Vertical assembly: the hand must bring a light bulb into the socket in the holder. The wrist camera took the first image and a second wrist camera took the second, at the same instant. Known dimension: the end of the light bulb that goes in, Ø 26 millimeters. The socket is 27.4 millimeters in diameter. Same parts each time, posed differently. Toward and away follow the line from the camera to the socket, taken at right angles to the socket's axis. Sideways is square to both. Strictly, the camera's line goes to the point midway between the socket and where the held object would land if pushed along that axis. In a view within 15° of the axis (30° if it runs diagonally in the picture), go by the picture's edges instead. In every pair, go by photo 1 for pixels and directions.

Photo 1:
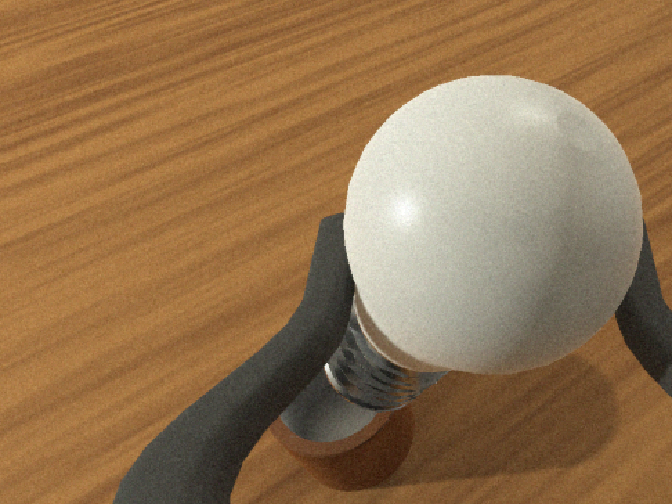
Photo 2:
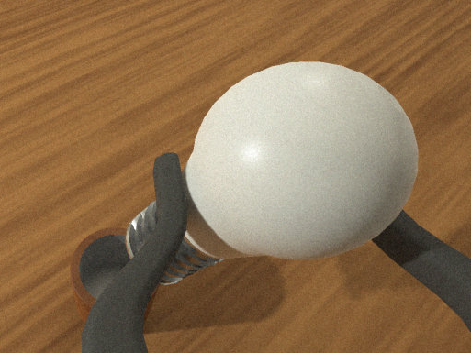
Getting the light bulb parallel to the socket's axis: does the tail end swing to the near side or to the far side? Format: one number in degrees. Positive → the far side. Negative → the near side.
16
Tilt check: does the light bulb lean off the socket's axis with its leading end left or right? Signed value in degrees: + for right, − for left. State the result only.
-23

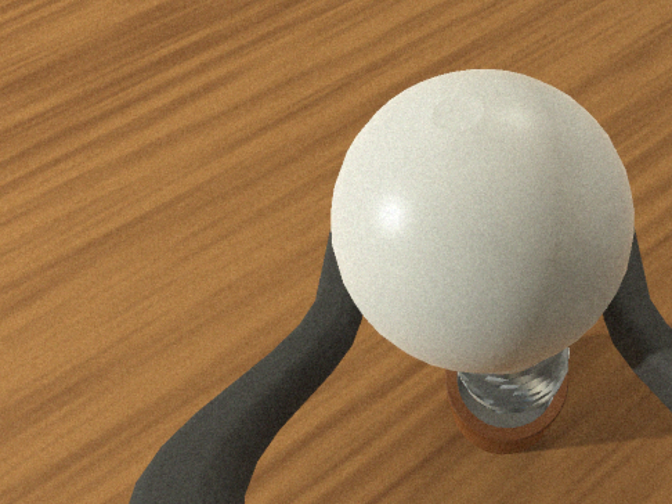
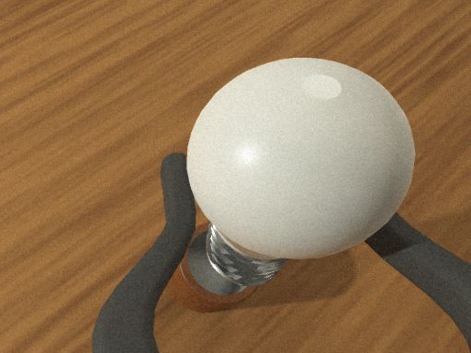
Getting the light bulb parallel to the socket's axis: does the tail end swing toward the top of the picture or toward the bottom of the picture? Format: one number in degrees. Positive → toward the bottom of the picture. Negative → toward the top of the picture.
8
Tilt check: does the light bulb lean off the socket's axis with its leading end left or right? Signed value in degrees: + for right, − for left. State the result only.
8
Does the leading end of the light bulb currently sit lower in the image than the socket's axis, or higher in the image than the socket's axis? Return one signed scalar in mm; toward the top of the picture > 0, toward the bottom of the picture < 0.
-2

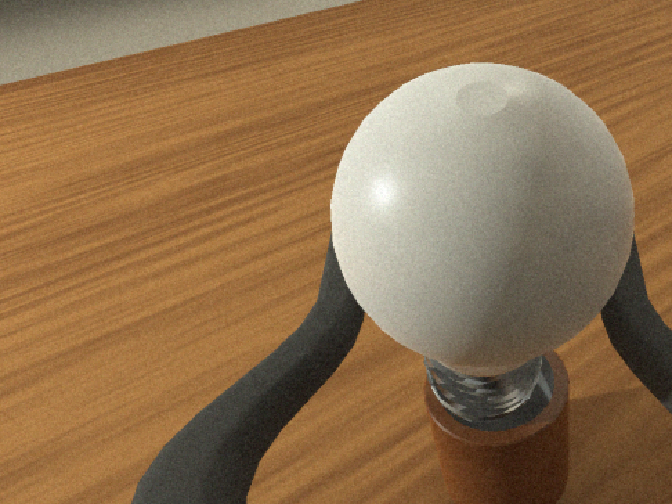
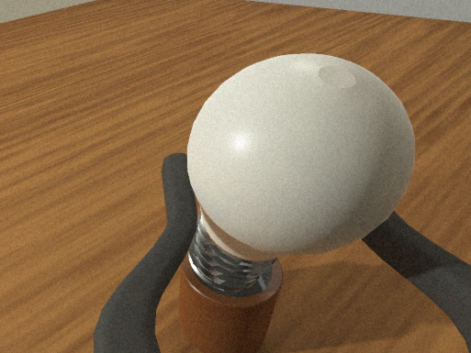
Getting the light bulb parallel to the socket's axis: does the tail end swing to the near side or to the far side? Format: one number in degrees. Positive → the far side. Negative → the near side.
18
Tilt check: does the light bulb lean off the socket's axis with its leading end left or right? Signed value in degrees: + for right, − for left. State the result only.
-4
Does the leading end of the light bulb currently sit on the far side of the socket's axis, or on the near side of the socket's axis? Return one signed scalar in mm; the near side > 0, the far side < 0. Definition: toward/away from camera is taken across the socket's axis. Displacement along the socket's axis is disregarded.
-1
